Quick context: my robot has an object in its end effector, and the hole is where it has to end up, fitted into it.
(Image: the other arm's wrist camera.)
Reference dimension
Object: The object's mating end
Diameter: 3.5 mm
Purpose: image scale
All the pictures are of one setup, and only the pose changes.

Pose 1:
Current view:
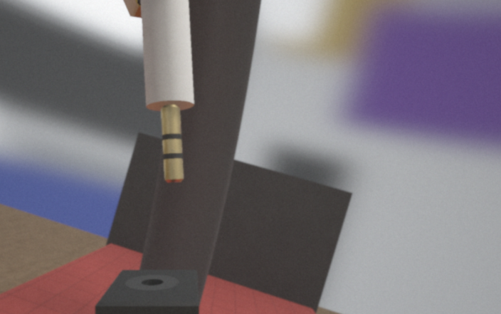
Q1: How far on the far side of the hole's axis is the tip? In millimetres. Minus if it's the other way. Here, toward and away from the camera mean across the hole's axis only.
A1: 6
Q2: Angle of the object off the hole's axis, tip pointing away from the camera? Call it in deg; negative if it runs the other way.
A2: -1

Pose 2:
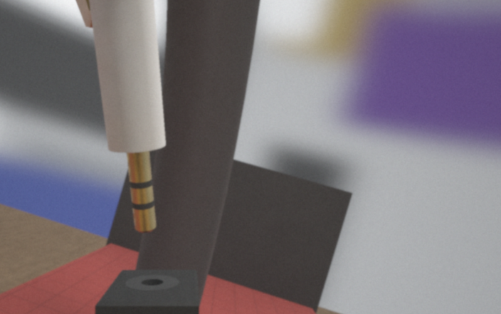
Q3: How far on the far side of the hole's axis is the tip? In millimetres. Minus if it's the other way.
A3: 0
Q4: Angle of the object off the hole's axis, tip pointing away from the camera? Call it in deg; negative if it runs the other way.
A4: 16

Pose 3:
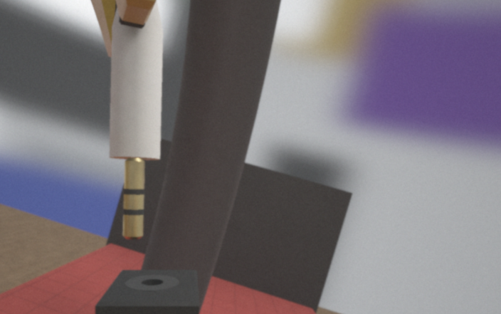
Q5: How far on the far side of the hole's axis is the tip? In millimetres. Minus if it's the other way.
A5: 4
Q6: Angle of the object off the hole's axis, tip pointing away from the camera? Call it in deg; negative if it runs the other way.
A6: 0

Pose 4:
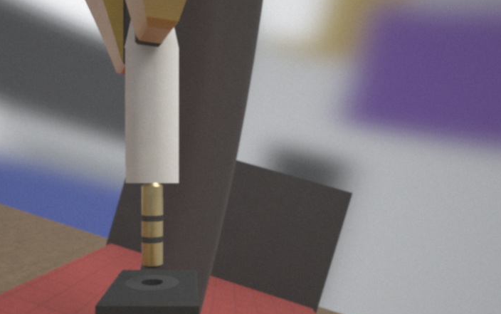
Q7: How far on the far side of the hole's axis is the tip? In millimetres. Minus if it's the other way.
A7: 0
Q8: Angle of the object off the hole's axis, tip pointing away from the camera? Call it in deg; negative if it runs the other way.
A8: 0

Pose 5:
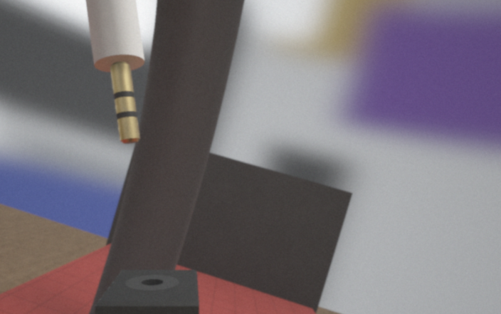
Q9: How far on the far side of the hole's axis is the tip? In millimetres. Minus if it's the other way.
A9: 4
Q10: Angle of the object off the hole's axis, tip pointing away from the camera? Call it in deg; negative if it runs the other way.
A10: -2

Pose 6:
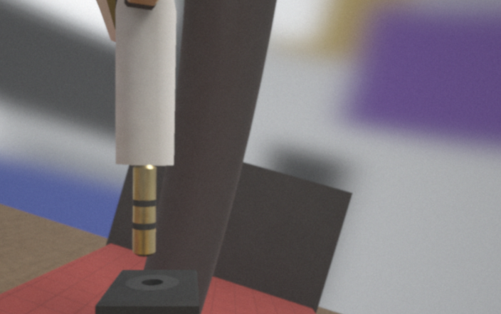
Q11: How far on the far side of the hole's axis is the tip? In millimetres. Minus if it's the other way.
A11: -4
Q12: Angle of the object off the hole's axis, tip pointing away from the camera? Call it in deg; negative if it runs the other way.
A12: 4

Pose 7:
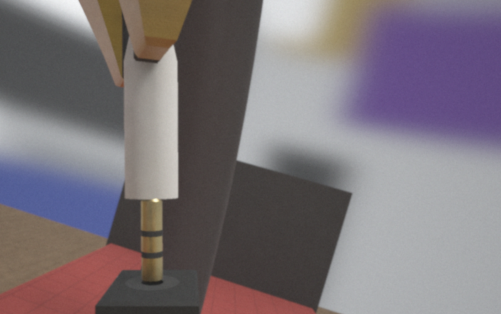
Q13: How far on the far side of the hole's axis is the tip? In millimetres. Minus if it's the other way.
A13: 0
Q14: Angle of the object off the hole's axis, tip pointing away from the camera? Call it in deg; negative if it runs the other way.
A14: 0

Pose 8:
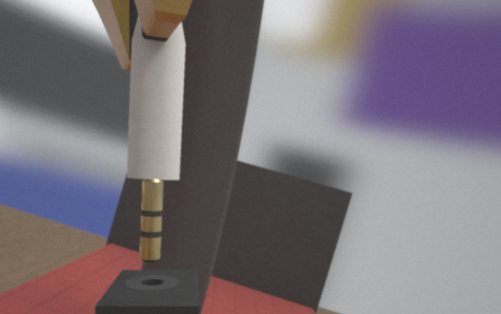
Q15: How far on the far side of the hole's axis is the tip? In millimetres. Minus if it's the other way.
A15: 1
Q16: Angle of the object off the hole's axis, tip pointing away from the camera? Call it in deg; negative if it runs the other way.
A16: 2
